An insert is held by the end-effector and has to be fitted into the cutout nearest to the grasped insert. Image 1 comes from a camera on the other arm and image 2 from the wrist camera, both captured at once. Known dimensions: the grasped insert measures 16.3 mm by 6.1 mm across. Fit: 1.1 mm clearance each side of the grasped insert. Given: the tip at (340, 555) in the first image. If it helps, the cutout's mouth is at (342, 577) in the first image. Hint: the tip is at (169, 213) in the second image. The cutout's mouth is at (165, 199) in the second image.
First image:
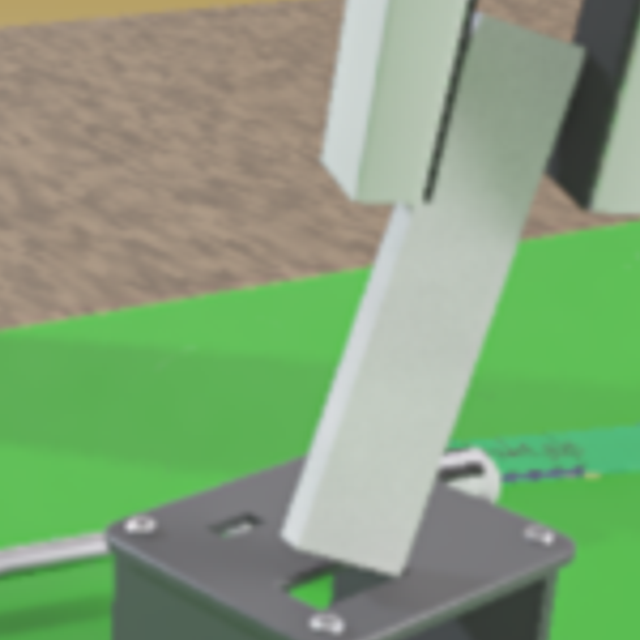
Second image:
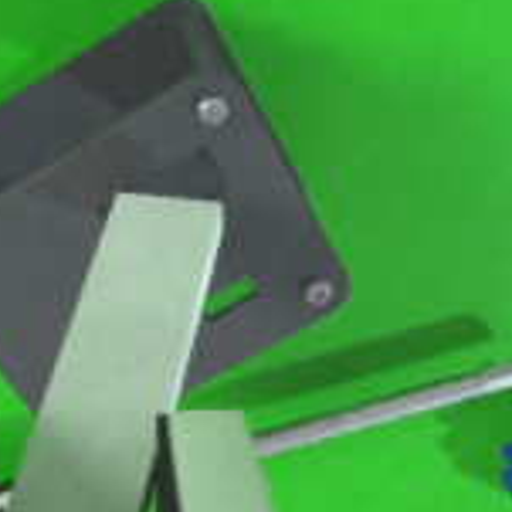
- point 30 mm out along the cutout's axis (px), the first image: (361, 384)
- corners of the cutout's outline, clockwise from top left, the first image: (276, 584), (364, 549), (408, 571), (320, 607)
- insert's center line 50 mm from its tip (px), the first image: (456, 223)
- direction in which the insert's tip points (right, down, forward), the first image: [-0.30, 0.94, 0.14]
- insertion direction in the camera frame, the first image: [-0.01, 0.93, 0.36]
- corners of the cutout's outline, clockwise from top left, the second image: (100, 209), (204, 147), (229, 189), (127, 249)
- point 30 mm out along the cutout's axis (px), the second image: (193, 293)
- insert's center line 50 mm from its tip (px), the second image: (100, 437)
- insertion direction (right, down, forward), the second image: [-0.09, -0.61, 0.79]
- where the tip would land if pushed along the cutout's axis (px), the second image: (166, 204)
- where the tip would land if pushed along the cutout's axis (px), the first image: (339, 574)
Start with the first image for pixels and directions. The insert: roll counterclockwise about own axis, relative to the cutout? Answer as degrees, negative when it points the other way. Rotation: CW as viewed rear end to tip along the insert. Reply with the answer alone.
-30
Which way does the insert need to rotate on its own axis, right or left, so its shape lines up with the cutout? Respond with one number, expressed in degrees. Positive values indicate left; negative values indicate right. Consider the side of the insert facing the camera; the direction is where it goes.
-30
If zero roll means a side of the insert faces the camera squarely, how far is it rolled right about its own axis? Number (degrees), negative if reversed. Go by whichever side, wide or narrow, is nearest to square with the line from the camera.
+25
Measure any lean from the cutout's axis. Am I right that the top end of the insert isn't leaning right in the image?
No
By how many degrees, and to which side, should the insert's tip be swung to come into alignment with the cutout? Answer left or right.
13 degrees, right
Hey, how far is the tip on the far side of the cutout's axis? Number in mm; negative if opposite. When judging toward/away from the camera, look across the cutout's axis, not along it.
+1
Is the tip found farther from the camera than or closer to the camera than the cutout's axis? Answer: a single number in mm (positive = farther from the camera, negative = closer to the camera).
+1
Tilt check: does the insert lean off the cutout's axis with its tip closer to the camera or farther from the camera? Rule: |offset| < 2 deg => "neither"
closer
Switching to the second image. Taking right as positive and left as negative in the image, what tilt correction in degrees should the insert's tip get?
-20°
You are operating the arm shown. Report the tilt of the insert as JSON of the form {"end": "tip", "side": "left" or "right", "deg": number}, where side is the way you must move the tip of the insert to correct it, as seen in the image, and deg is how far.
{"end": "tip", "side": "left", "deg": 20}
